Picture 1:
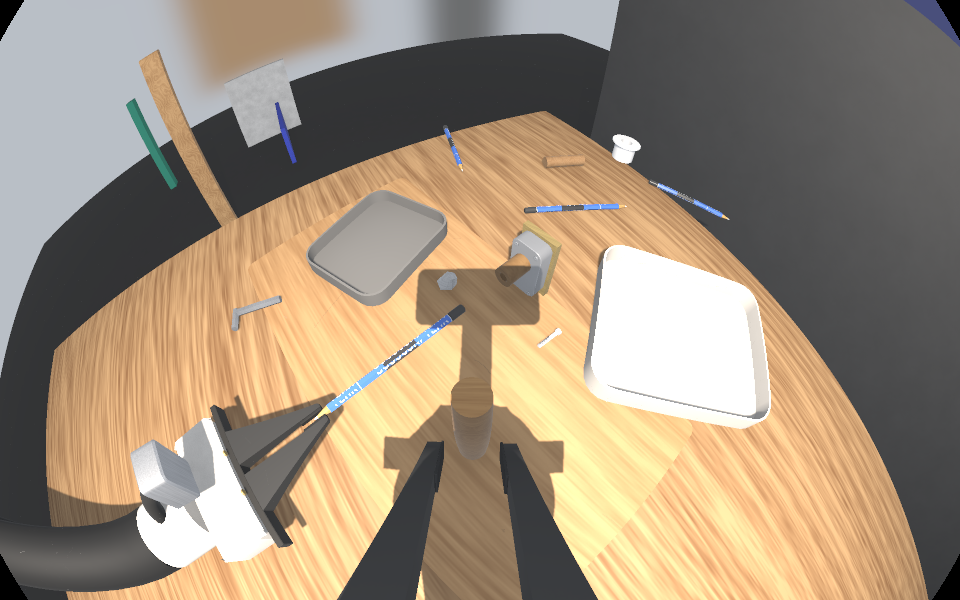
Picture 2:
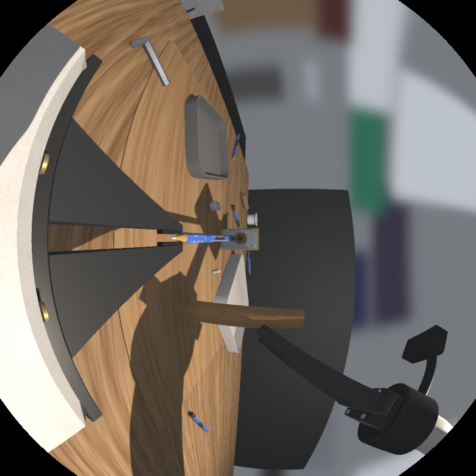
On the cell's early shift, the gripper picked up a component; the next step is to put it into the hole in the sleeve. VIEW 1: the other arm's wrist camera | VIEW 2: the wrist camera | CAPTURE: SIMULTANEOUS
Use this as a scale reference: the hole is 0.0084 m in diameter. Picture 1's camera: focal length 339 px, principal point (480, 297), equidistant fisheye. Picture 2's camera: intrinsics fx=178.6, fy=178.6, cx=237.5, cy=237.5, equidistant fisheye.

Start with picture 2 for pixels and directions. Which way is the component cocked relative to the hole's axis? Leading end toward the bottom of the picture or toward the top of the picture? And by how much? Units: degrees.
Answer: 0.2 degrees down
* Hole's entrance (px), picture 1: (502, 277)
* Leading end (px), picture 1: (463, 307)
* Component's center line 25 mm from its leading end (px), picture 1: (439, 325)
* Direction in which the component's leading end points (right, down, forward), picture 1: [0.73, -0.55, 0.39]
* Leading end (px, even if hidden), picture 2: (232, 238)
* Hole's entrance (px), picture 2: (239, 238)
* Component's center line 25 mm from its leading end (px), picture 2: (227, 238)
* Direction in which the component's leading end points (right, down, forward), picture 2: [0.22, 0.00, 0.98]
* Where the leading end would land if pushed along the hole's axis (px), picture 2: (239, 238)
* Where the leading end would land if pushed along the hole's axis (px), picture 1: (502, 277)
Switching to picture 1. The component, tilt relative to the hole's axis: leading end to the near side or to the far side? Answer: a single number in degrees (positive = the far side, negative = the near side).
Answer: -0.1
